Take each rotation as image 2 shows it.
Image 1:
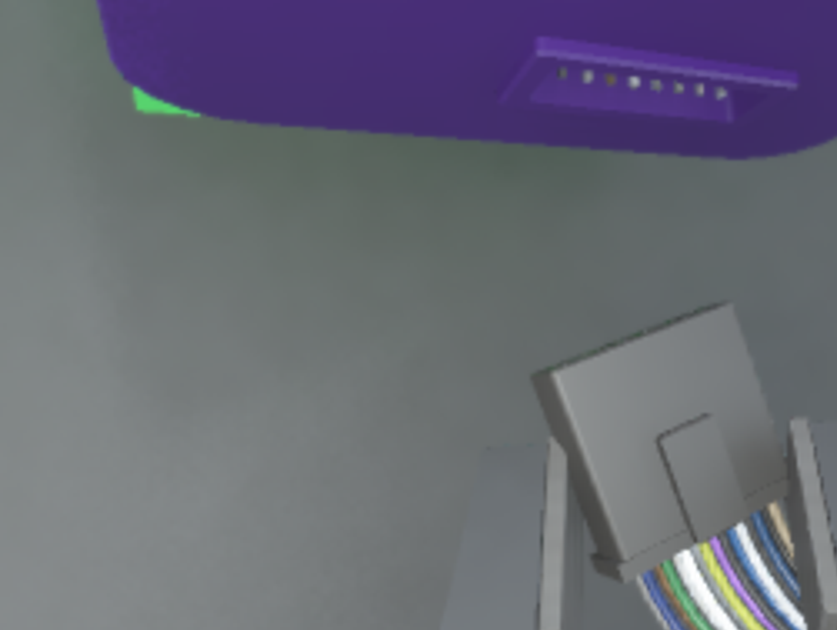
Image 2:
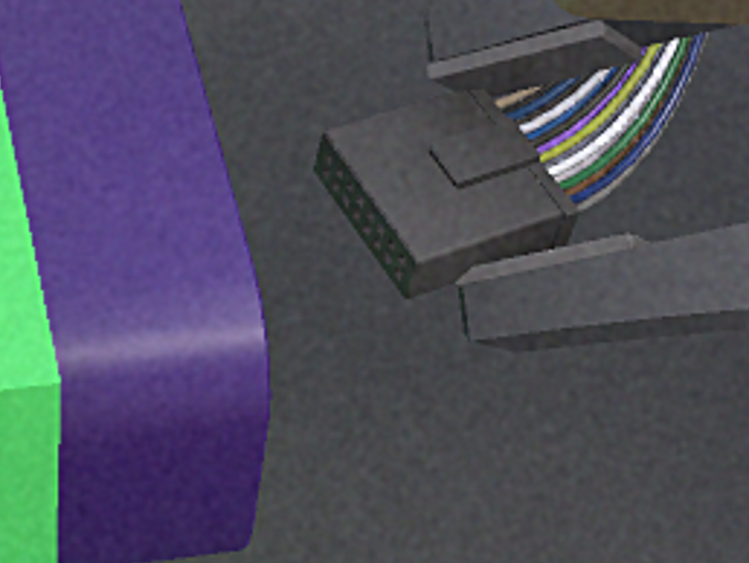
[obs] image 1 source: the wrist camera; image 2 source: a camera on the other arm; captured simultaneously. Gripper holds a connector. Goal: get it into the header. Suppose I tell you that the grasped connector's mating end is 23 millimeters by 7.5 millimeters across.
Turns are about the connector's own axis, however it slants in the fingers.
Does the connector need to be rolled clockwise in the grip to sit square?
yes

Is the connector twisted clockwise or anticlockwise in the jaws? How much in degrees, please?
28° anticlockwise
